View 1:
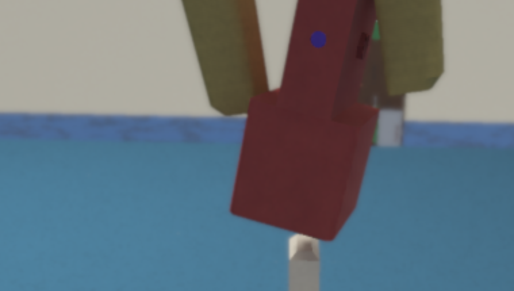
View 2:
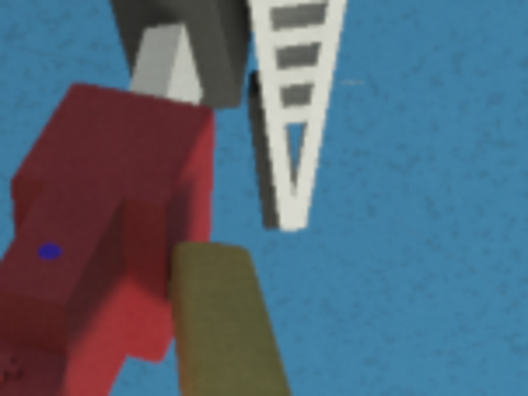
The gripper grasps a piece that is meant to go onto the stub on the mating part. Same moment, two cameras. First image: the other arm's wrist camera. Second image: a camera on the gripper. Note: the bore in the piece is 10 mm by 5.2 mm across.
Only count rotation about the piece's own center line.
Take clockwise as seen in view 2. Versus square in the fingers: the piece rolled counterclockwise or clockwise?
Counterclockwise
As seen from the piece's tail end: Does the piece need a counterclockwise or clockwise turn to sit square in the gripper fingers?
Clockwise
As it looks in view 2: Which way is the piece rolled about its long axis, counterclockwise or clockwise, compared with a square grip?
Counterclockwise
